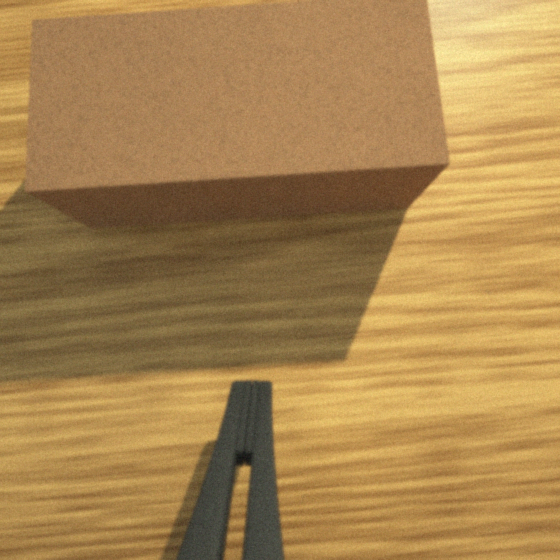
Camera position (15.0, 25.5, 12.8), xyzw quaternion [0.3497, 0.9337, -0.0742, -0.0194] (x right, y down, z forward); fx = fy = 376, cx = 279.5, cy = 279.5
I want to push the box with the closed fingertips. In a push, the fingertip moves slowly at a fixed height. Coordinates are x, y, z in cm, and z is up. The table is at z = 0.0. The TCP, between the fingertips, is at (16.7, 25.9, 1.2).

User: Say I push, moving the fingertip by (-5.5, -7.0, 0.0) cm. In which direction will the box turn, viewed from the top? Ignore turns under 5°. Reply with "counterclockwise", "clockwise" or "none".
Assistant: none

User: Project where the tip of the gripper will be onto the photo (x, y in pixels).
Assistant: (241, 114)

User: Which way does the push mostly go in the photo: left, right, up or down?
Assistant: up

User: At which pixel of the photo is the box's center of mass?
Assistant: (240, 123)

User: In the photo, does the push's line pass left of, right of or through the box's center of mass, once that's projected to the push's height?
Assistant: Through it
